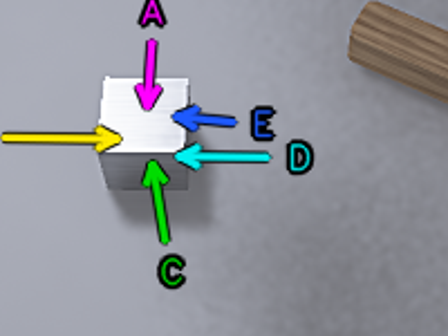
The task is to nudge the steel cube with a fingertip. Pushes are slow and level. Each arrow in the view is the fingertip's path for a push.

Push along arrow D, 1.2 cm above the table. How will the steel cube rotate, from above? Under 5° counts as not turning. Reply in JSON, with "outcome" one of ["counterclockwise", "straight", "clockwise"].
{"outcome": "clockwise"}
